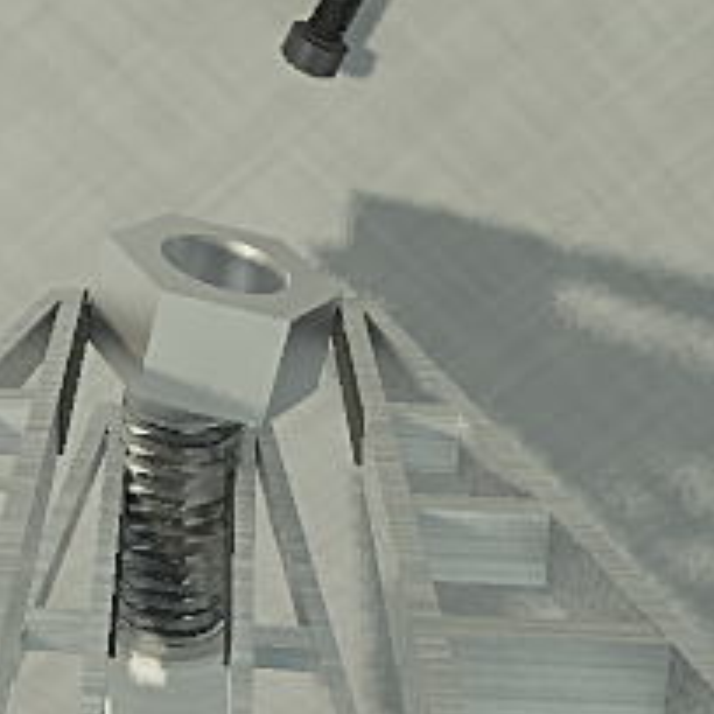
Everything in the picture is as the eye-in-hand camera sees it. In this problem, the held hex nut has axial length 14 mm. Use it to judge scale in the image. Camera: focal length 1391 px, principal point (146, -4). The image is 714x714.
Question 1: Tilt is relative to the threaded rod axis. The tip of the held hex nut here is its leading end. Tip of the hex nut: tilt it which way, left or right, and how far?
10° to the right

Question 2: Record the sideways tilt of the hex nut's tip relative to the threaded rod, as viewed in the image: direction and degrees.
Left, 10°

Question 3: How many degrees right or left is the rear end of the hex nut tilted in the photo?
10° right.

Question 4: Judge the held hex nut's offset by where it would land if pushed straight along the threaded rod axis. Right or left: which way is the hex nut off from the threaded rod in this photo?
It's off to the right.

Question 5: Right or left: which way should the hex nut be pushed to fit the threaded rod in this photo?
It should be pushed to the left.

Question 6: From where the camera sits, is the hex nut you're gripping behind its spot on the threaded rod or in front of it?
In front

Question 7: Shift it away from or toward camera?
Away
